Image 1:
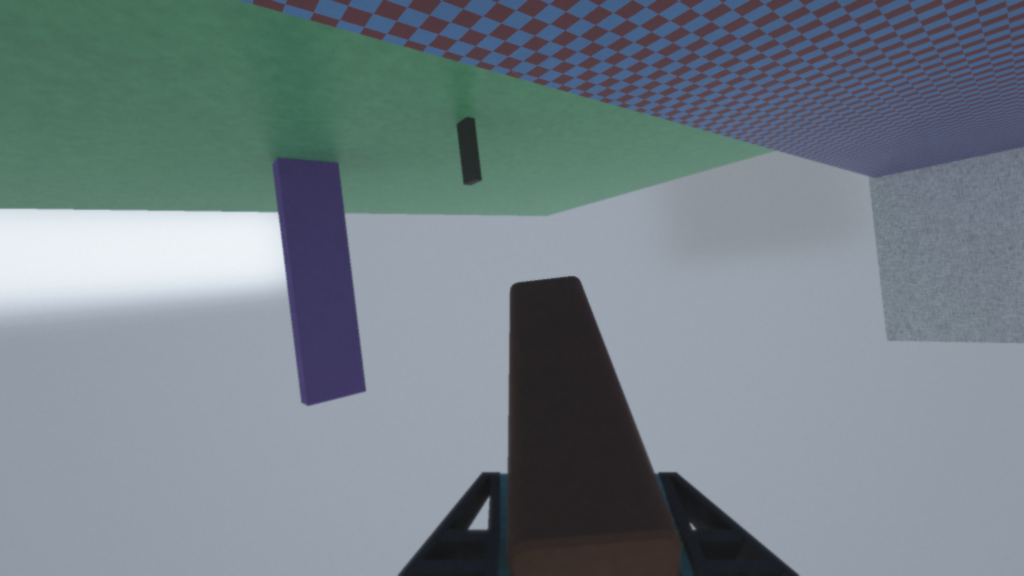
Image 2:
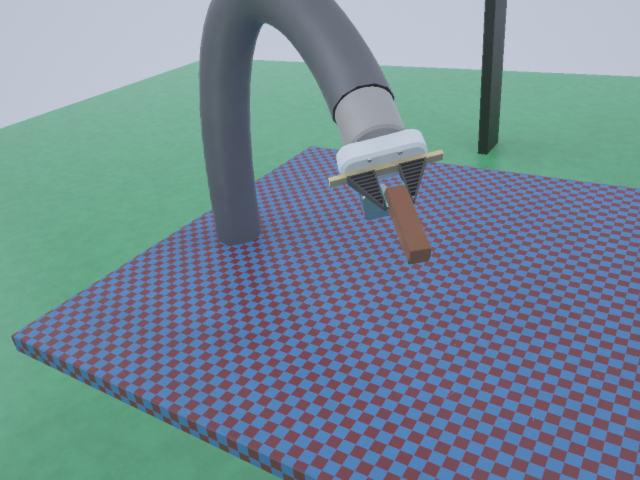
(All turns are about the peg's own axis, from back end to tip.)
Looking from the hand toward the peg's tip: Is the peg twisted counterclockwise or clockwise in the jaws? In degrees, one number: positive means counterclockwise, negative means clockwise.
7

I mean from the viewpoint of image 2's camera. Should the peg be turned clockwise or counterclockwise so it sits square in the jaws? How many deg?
7 deg counterclockwise

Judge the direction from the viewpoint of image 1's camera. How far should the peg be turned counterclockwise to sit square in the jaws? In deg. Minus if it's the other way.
-7

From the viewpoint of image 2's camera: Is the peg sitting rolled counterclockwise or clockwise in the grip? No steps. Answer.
clockwise
